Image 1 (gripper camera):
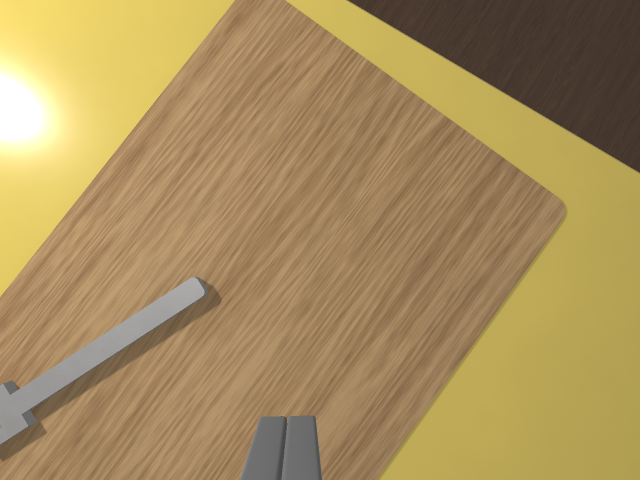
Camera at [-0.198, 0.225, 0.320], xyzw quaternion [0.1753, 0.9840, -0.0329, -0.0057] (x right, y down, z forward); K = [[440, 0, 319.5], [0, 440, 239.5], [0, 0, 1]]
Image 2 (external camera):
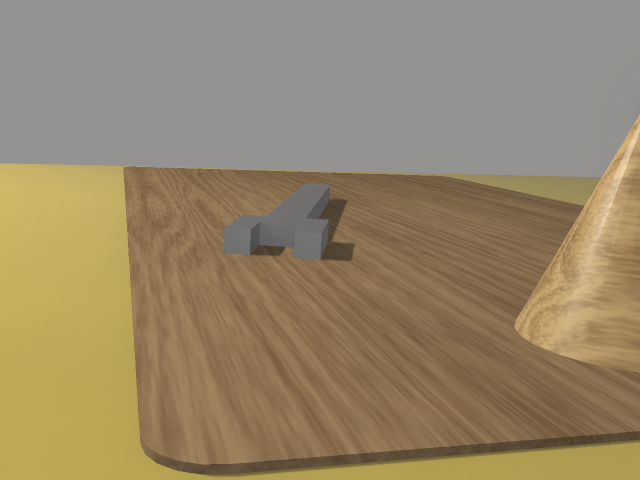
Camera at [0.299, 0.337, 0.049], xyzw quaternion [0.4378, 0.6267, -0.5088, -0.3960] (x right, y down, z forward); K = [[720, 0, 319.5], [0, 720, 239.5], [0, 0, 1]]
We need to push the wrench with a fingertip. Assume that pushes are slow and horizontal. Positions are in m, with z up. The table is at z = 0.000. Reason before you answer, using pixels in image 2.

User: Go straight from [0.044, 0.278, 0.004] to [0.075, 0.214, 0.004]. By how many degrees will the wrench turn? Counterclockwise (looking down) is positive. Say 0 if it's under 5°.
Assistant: Center of mass: [298, 212]
Path: [371, 243] to [174, 238]
Looking along the push, its line passes 0.075 m left of the center of mass.
Pushing on the left turns it clockwise.
Answer: -26
